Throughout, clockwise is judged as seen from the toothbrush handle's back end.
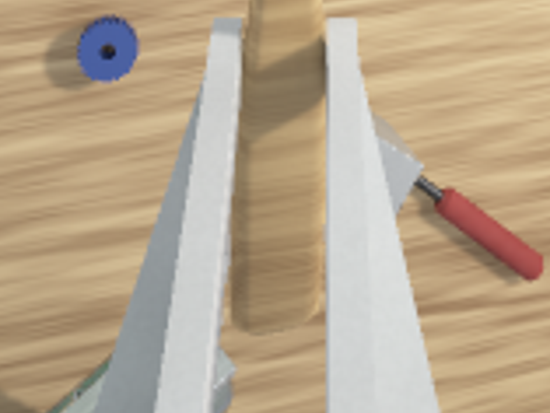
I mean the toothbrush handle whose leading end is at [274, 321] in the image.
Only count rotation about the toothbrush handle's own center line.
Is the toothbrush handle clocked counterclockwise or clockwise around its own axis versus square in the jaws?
counterclockwise
